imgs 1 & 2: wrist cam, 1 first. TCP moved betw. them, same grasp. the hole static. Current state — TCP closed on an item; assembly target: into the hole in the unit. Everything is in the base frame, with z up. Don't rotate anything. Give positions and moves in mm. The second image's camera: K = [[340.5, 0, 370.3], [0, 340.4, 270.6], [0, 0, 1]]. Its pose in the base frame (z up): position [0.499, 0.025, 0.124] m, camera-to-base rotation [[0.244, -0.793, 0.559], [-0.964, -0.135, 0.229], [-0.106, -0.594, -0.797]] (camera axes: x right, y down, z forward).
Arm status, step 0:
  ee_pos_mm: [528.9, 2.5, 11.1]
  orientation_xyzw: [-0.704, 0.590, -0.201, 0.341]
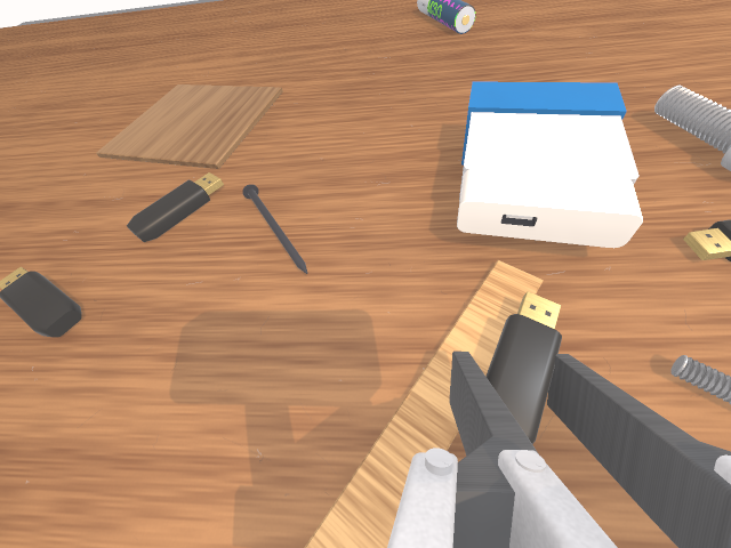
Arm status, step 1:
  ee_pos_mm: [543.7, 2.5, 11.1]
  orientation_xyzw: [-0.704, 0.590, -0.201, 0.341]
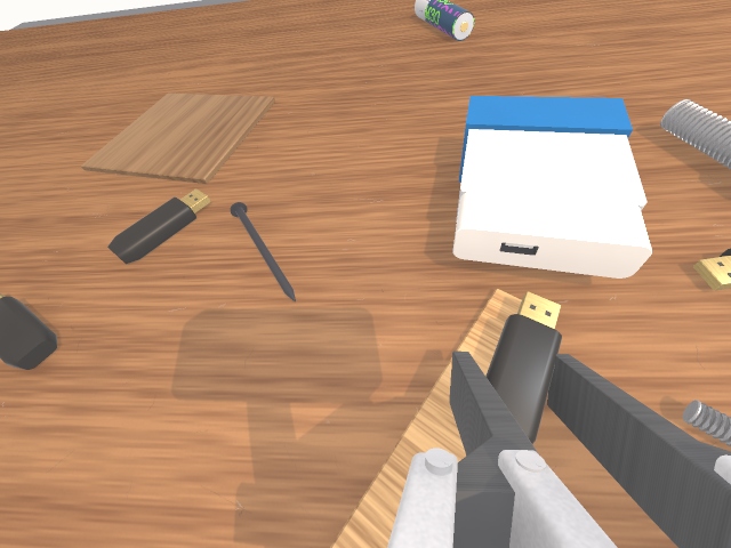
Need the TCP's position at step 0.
[528.9, 2.5, 11.1]
